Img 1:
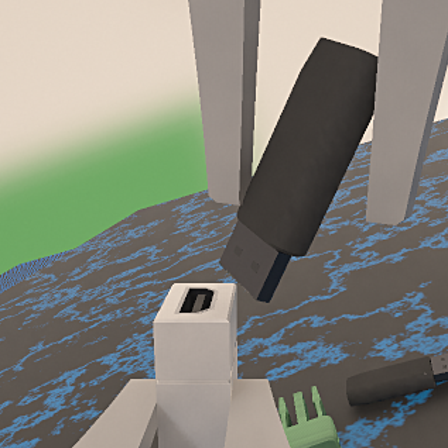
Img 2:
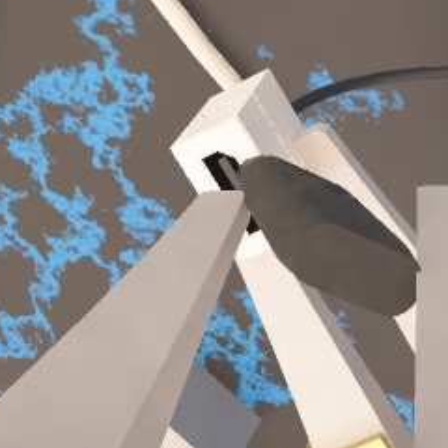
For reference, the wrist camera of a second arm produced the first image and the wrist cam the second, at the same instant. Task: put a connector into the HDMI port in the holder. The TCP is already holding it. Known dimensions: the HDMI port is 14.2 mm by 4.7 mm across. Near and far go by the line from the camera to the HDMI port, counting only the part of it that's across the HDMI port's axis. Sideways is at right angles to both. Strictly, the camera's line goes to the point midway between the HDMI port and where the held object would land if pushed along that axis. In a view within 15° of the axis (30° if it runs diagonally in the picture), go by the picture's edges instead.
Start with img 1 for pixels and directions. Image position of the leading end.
[246, 283]

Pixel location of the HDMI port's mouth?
[198, 299]

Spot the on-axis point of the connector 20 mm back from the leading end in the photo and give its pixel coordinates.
[296, 176]

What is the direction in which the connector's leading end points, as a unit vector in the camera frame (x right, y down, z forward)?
[-0.41, 0.88, 0.22]

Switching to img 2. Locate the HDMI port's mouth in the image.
[238, 191]

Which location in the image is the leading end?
[284, 181]

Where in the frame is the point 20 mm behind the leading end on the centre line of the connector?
[314, 216]

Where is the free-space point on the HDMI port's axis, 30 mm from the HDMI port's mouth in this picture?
[178, 302]

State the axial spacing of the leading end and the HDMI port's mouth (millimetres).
3.0 mm

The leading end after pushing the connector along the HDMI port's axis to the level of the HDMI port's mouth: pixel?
[288, 172]

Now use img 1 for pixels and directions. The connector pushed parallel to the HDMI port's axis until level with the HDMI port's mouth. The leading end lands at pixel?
[246, 301]

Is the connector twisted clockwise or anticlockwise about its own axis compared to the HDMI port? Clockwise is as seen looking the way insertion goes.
Anticlockwise

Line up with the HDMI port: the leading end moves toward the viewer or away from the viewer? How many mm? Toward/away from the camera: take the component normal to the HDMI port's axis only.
Away, 1.4 mm

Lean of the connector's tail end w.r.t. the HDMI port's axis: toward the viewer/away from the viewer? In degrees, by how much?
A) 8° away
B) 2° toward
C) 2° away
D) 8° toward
B

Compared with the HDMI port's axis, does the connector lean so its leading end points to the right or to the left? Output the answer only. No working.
Left

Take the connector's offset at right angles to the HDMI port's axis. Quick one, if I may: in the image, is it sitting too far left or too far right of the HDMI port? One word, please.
right

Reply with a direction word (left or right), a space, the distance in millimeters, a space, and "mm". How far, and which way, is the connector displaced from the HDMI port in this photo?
right 8.2 mm
